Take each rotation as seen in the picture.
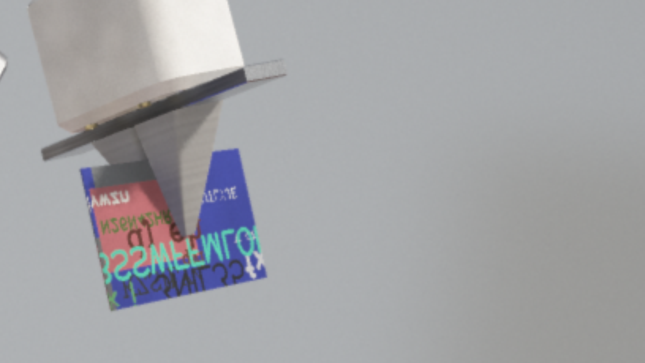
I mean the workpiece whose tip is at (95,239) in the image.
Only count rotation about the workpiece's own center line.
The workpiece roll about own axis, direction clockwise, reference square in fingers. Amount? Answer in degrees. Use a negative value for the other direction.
0
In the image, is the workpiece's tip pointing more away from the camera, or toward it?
toward
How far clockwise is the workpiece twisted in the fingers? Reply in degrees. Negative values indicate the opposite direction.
0
